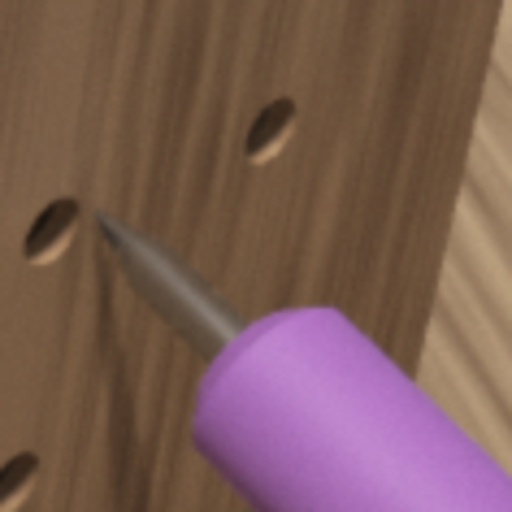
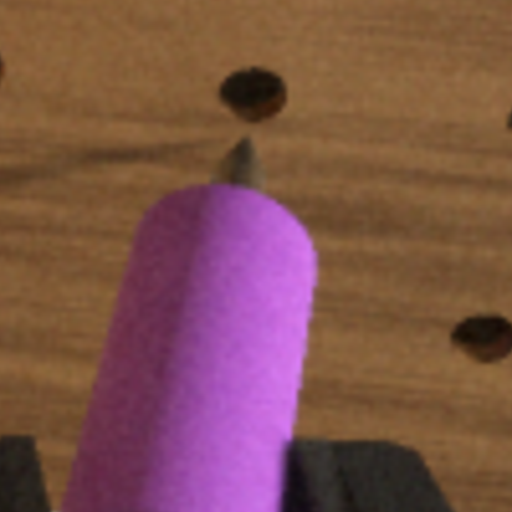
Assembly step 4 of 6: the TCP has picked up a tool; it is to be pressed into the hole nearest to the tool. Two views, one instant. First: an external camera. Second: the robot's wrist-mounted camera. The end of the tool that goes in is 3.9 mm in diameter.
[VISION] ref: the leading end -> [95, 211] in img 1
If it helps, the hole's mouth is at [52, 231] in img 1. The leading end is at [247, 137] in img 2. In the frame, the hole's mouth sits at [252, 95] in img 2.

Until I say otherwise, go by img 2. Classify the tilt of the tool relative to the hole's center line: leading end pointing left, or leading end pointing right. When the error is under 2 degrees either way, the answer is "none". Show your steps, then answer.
Leading end at [247, 137]
30 mm back along its center line: [201, 361]
If it were straight, that would be at [286, 392]
The difference has a component of 79.8 px left
At about 15.42 px/mm, that's 79.8 / 15.42 = 5.2 mm
Its tail end leans asin(5.2 / 30) = 10° that way, so its leading end points right
So: right
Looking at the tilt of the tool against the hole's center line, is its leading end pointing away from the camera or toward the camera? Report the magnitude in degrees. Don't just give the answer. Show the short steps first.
Leading end at [247, 137]
30 mm back along its center line: [201, 361]
If it were straight, that would be at [286, 392]
The difference has a component of 33.3 px toward the camera
At about 11.46 px/mm, that's 33.3 / 11.46 = 2.9 mm
Its tail end leans asin(2.9 / 30) = 6° that way, so its leading end points away from the camera
So: away, 6 degrees
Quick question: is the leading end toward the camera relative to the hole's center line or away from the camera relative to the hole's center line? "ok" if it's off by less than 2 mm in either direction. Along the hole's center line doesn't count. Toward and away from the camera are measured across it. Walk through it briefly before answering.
Img 2: leading end at [247, 137], hole at [252, 95]
Img 1: leading end at [95, 211], hole at [52, 231]
Let g be the gap along the axis, d the offset away from img 2's camera, and s the offset to the right in img 2
s ≈ -0.9 mm
In img 2 it looks 3.2 mm out along the axis: 0.56 g + 0.83 d = 3.2
In img 1 it looks 1.6 mm out along the axis: 0.85 g + 0.29 d - 0.45 s = 1.6
Solving: g = 0.1 mm, d = 3.8 mm
So: away
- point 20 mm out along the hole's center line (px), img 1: [276, 381]
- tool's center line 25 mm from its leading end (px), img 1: [348, 461]
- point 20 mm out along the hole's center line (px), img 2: [278, 254]
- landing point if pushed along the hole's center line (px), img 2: [247, 136]
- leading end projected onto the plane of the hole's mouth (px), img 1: [93, 210]
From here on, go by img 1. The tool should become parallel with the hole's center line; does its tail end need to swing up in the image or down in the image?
up
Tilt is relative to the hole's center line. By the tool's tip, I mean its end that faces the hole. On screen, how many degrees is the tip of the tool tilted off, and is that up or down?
10°, up
